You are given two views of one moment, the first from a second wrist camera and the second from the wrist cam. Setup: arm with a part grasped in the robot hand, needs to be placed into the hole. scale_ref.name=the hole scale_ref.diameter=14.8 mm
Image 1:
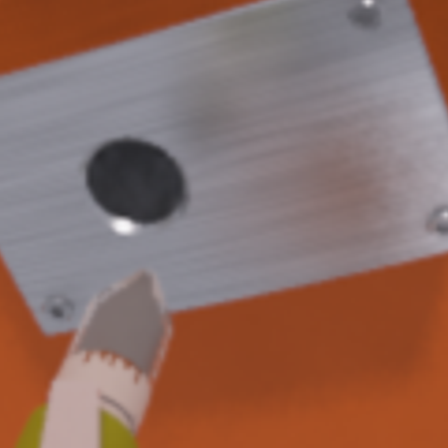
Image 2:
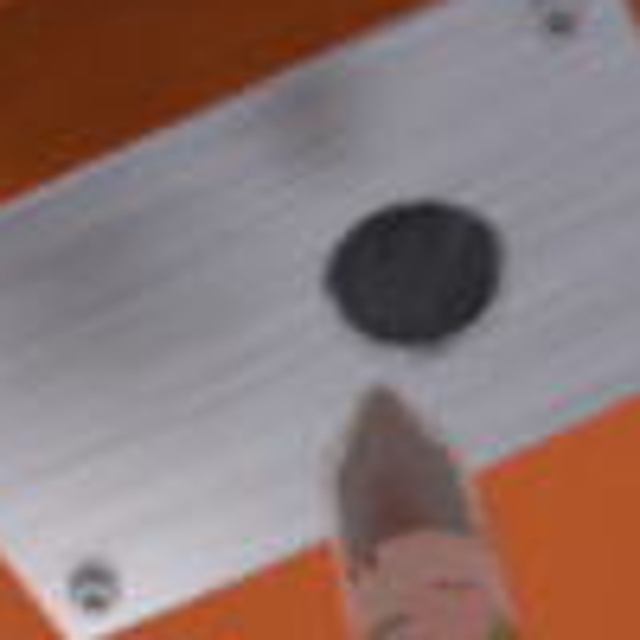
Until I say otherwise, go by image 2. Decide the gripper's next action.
Shift the part 5.6 mm right and 3.0 mm away from the camera. Then guide it straight in.
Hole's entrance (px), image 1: [133, 186]
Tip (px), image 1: [146, 276]
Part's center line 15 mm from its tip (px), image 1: [119, 347]
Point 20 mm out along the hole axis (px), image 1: [97, 268]
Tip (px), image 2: [375, 396]
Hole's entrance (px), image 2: [417, 283]
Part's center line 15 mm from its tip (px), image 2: [405, 521]
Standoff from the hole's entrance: 17.8 mm
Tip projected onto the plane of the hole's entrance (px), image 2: [345, 271]
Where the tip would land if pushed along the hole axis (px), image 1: [174, 203]

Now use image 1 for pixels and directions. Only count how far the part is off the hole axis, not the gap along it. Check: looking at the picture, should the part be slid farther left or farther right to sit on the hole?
Farther left

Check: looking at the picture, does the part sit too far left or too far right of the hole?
Too far right

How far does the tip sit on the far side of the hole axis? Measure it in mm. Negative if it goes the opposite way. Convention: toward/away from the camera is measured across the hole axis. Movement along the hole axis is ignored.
0.0
